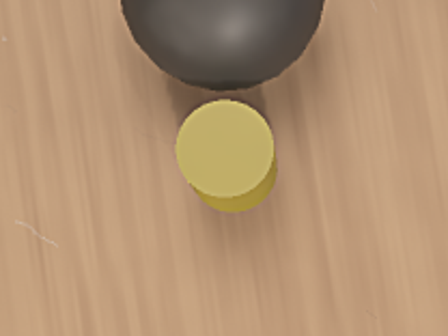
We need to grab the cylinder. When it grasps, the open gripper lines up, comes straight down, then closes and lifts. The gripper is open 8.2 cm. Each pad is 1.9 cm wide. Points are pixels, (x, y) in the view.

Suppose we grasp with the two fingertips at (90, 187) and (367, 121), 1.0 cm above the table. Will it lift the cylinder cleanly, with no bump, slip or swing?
Yes
